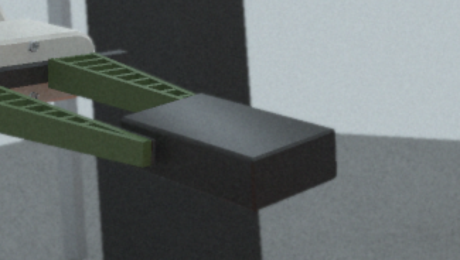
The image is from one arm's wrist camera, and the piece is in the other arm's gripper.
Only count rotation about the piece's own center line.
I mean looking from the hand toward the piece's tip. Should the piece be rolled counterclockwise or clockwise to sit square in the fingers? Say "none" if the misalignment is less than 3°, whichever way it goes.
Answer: counterclockwise
